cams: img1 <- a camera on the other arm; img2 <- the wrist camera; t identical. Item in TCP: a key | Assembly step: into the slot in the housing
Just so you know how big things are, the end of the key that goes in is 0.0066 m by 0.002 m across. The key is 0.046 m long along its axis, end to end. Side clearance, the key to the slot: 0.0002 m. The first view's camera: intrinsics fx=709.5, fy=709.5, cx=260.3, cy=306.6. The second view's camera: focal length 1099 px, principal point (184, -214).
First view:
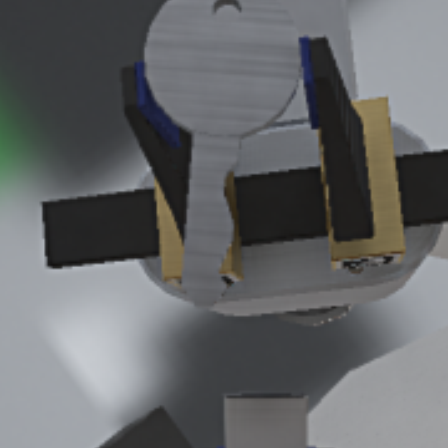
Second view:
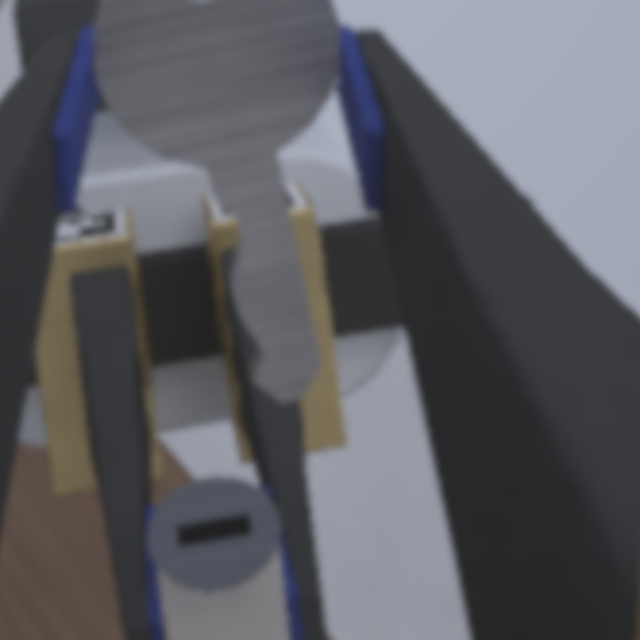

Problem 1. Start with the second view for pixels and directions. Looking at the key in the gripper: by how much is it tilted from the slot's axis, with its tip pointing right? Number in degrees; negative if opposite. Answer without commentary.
5
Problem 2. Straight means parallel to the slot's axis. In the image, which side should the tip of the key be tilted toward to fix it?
Left
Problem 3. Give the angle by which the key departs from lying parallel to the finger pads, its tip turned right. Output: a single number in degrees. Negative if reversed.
11
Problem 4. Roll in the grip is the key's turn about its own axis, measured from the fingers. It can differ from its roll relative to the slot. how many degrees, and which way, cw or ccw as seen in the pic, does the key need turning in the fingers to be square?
6° cw
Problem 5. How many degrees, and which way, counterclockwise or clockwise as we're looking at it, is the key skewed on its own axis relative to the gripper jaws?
6 degrees counterclockwise
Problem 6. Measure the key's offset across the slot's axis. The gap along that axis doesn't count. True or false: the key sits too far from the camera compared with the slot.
True
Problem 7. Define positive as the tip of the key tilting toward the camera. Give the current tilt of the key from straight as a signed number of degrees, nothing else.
4
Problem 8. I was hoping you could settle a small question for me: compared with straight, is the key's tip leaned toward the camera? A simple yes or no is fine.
Yes
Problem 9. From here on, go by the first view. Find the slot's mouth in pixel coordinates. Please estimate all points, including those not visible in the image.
(265, 394)
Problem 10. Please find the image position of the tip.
(203, 307)
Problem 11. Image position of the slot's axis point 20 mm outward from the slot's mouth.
(264, 254)
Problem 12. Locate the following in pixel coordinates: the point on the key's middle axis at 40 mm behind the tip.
(226, 26)
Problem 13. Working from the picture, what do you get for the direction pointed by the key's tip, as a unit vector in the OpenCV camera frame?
[-0.08, 1.00, -0.01]
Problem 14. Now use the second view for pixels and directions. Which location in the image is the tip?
(291, 394)
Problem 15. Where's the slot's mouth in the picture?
(214, 530)
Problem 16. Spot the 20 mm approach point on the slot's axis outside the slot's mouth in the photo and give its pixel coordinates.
(191, 345)
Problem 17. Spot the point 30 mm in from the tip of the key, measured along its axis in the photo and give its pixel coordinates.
(228, 97)
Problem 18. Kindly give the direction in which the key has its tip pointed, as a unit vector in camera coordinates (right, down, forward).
[0.20, 0.97, 0.13]
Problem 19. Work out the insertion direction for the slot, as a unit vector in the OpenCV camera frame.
[0.11, 0.98, 0.19]
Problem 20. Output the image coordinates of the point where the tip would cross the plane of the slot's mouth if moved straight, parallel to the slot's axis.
(302, 505)
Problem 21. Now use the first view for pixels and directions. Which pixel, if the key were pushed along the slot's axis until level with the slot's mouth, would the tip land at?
(203, 395)
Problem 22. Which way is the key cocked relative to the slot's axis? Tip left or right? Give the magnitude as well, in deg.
left, 5°
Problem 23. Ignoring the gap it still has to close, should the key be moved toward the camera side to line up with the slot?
No
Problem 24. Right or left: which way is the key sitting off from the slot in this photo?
left
